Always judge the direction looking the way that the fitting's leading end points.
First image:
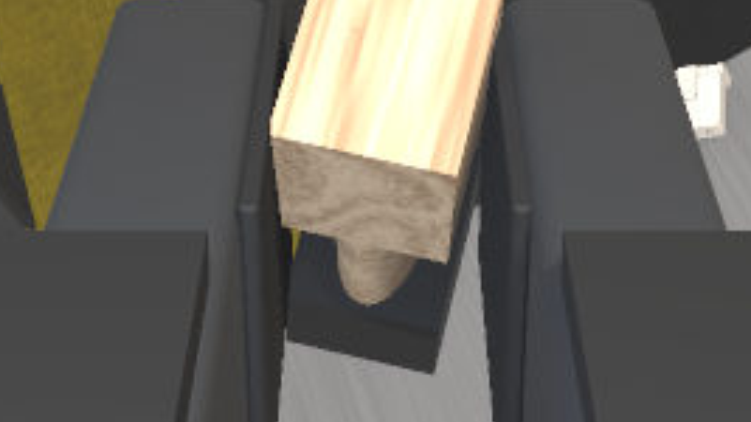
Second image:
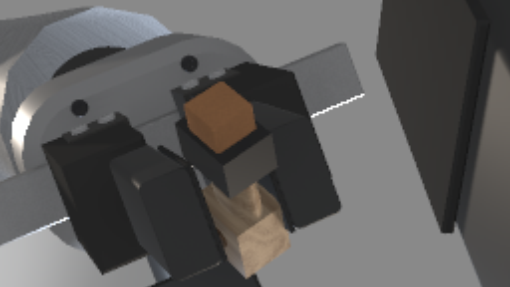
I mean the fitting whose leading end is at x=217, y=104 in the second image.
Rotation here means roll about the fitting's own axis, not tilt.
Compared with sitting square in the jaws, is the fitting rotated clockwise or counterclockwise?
clockwise
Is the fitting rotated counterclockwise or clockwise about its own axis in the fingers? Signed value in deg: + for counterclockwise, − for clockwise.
-13.5
